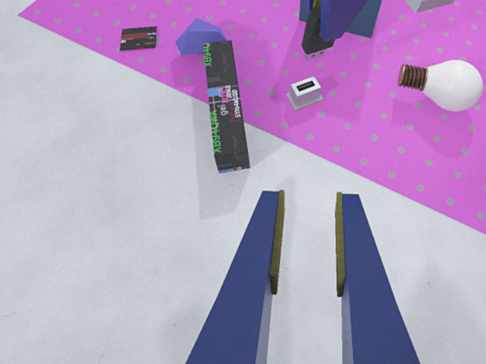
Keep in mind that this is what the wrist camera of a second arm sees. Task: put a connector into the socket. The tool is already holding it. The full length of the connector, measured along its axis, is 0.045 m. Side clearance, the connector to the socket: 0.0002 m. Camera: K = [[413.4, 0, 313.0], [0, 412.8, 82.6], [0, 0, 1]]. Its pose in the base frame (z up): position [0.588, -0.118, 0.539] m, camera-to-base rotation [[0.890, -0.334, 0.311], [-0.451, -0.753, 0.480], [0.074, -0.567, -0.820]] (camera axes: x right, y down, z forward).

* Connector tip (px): [314, 56]
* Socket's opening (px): [305, 86]
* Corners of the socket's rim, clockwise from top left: [295, 86], [312, 80], [315, 85], [299, 92]
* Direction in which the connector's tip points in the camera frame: [-0.14, 0.45, 0.88]
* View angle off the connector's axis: 31.9°
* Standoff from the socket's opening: 37 mm
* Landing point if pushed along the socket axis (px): [310, 90]
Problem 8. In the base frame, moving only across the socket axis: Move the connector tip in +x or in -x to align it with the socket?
-x
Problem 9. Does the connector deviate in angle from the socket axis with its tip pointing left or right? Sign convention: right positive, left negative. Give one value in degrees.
-4.5
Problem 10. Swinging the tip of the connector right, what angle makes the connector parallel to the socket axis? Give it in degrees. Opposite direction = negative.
4.5
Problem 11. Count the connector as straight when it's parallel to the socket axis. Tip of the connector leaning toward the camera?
No
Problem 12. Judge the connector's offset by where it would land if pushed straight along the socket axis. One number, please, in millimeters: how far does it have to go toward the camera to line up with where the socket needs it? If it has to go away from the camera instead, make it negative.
-3 mm
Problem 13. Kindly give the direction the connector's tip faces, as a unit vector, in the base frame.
[0.00, 0.14, -0.99]
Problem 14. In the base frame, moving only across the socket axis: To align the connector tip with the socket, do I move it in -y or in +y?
+y
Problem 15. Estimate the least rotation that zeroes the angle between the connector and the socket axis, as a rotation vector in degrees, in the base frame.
[-8, 0, 0]
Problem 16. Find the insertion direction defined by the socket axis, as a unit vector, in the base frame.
[0.00, 0.00, -1.00]
